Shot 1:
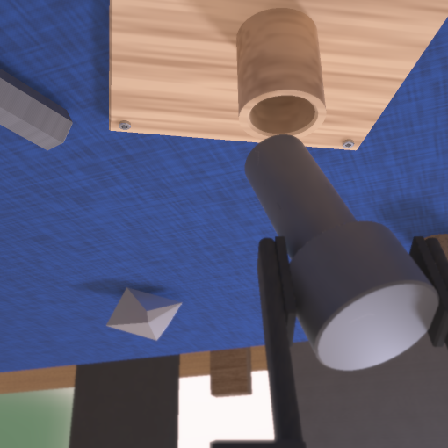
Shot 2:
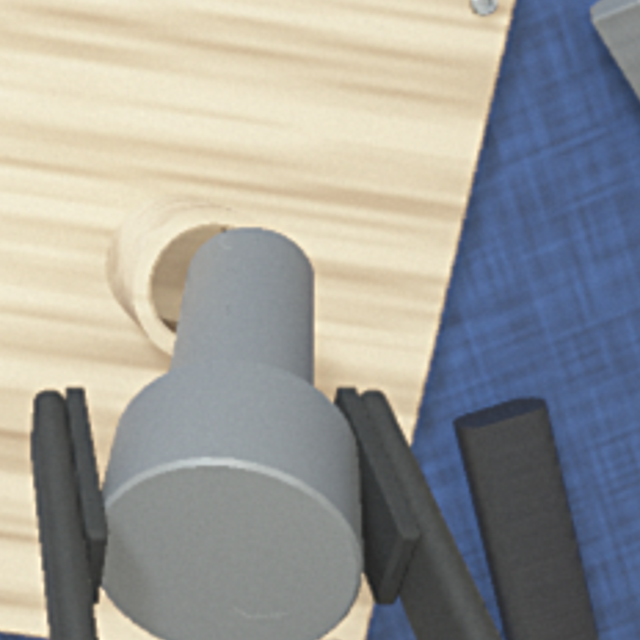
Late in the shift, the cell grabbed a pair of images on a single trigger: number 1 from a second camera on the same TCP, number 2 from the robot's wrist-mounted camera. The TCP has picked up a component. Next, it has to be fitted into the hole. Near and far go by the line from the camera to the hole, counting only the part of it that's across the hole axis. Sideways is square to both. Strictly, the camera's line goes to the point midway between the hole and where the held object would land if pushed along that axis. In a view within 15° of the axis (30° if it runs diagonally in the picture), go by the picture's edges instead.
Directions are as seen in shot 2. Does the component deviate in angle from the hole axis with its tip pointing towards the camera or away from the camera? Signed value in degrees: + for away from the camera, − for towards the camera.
+3
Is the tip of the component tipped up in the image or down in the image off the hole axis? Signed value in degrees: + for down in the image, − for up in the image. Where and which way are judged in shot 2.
-27
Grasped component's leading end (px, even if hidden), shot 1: [273, 159]
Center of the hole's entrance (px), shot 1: [282, 117]
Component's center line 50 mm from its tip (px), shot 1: [361, 302]
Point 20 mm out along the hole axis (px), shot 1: [286, 183]
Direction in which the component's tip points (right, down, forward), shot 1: [-0.27, -0.64, 0.72]
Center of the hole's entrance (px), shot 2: [211, 287]
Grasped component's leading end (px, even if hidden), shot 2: [250, 278]
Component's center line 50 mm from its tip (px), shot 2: [226, 519]
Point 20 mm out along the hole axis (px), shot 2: [248, 312]
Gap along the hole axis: 10.9 mm
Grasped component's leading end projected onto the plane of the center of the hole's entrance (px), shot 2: [230, 266]
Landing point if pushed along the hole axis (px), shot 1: [271, 124]
